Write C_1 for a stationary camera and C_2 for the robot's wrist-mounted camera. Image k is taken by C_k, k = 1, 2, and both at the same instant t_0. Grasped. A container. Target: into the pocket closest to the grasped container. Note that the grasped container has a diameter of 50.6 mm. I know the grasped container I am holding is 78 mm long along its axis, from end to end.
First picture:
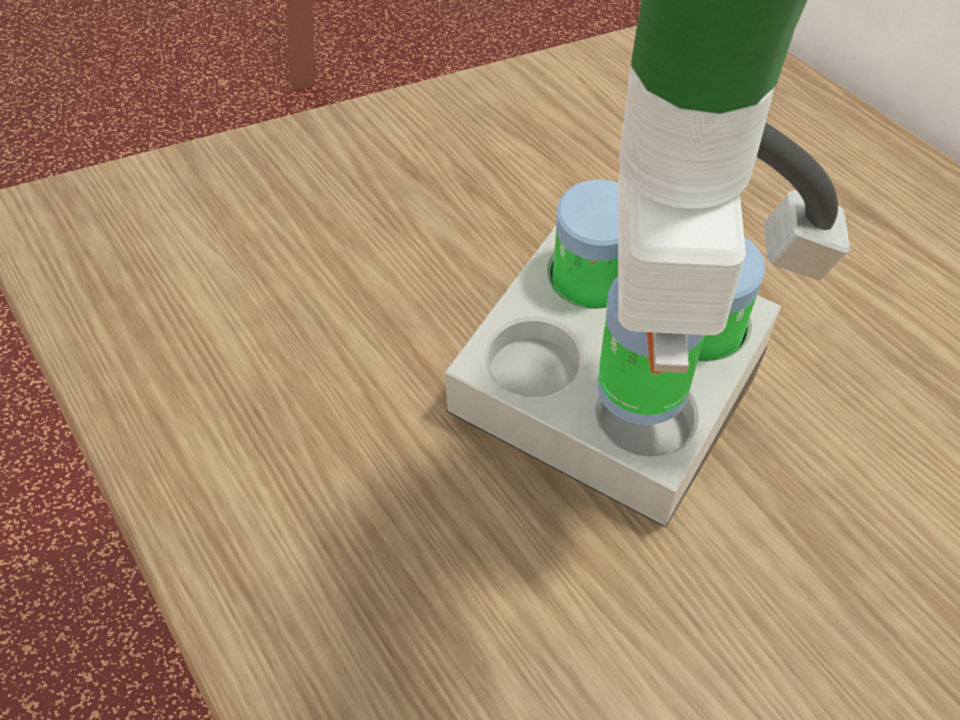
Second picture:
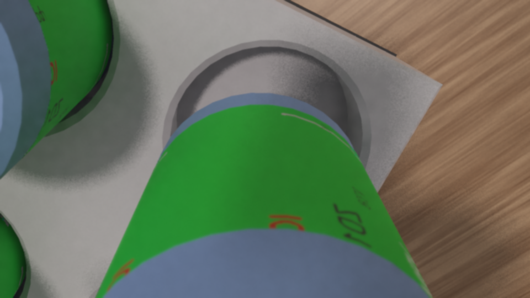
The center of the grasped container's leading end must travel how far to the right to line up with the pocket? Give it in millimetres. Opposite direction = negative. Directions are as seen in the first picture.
+5.3
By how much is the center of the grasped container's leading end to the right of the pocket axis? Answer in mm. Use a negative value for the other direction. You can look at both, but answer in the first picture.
-5.3
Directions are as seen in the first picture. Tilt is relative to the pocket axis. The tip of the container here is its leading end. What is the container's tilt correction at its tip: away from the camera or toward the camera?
The tip needs 3° away from the camera.
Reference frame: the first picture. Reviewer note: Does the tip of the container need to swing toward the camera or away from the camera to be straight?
The tip needs to swing 3° away from the camera.
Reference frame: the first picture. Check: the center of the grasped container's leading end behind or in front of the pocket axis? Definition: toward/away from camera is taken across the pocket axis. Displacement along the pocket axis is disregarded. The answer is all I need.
behind
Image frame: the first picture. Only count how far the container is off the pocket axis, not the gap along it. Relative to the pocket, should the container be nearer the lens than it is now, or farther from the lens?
Nearer
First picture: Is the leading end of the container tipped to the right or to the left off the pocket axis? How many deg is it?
right, 1 degree
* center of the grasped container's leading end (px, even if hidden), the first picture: (642,388)
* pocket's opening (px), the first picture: (647,412)
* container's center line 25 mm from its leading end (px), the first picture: (647,361)
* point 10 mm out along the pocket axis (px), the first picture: (649,403)
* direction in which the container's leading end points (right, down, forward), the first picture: [0.02, 0.59, 0.80]
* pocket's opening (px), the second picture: (268,145)
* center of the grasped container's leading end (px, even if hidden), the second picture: (258,190)
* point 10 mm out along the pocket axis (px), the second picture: (271,158)
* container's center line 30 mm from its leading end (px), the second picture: (261,258)
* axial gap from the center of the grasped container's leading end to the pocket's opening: 18.7 mm
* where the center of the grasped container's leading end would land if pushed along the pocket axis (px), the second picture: (254,161)
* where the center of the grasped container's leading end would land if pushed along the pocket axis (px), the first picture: (638,405)
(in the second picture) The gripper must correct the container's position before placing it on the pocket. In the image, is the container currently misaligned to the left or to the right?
To the left
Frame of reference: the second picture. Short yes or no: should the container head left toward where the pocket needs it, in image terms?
No
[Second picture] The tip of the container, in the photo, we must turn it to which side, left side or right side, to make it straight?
left
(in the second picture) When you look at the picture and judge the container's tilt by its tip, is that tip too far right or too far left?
The tip is too far right.
